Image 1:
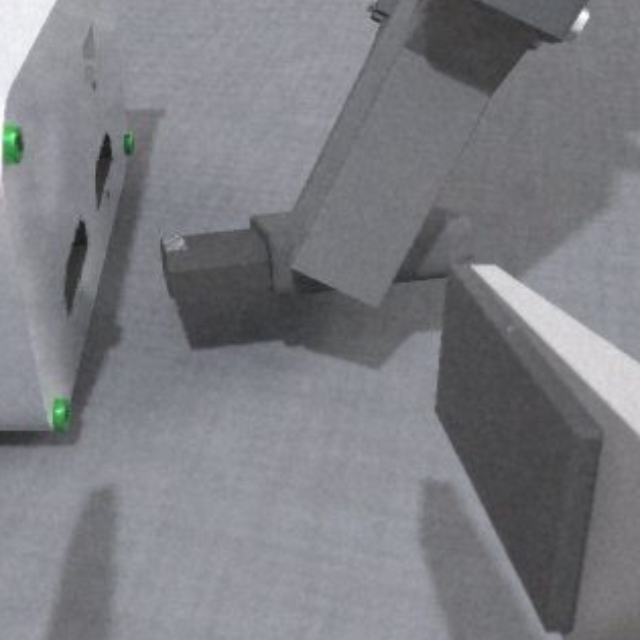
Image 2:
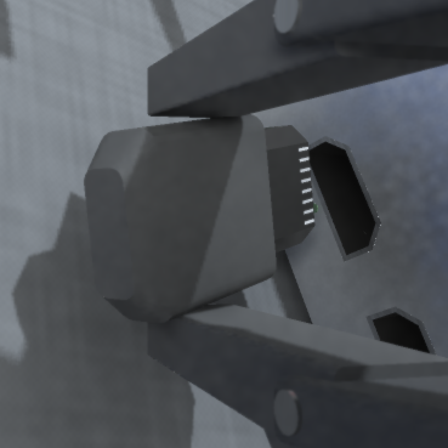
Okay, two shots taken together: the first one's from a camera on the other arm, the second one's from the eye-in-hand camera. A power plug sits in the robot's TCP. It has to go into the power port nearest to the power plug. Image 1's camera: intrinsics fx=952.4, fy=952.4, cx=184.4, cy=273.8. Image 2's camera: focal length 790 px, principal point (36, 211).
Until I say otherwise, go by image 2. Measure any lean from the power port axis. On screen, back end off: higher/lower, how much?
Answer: Lower, 9°

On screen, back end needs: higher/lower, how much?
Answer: Higher, 9°

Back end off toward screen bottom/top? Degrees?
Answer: Toward screen bottom, 9°

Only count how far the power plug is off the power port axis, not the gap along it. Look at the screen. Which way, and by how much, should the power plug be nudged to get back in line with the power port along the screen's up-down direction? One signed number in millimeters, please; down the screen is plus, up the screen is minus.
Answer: +1.6 mm

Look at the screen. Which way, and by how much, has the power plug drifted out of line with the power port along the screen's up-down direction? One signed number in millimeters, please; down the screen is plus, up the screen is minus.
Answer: -1.6 mm

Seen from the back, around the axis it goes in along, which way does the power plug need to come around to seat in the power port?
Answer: Counterclockwise

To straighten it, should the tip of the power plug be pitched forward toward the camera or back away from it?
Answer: The tip should be pitched forward toward the camera.

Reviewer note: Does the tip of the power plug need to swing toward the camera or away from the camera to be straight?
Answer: The tip needs to swing 5° toward the camera.

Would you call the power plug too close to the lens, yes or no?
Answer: No

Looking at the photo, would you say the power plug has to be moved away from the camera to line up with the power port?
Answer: No

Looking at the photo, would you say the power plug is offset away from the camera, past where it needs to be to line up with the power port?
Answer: Yes
